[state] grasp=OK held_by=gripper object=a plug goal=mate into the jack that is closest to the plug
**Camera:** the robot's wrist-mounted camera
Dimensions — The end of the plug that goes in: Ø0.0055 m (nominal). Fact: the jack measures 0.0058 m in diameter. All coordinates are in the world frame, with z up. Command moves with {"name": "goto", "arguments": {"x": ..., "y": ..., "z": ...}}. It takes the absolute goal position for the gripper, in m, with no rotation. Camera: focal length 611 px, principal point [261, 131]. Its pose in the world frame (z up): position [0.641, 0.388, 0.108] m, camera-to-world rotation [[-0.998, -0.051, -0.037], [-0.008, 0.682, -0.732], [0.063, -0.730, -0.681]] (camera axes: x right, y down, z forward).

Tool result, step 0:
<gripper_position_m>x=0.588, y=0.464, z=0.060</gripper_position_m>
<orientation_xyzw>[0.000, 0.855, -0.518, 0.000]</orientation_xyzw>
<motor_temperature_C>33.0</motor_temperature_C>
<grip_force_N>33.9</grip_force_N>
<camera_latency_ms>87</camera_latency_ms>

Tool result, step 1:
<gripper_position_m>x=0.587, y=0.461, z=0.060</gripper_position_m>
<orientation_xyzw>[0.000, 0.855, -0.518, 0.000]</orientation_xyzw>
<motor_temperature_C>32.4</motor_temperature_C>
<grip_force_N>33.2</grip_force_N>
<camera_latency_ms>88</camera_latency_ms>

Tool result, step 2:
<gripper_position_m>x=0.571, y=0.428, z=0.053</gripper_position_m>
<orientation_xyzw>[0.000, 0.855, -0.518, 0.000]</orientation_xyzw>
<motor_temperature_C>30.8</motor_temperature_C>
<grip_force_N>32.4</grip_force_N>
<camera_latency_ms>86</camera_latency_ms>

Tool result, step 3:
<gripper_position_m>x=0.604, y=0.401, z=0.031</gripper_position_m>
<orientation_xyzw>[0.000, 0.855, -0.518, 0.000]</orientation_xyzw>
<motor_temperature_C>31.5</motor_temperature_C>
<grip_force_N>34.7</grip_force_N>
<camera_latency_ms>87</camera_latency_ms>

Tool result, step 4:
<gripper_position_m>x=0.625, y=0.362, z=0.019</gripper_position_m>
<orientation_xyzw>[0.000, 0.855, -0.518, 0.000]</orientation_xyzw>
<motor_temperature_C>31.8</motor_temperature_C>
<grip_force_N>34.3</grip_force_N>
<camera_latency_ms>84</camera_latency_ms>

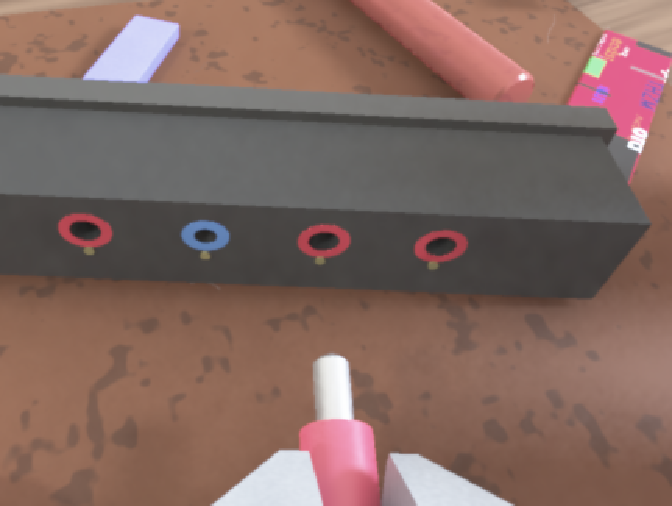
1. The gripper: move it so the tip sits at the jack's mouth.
{"name": "goto", "arguments": {"x": 0.625, "y": 0.339, "z": 0.019}}

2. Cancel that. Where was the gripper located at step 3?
x=0.604, y=0.401, z=0.031
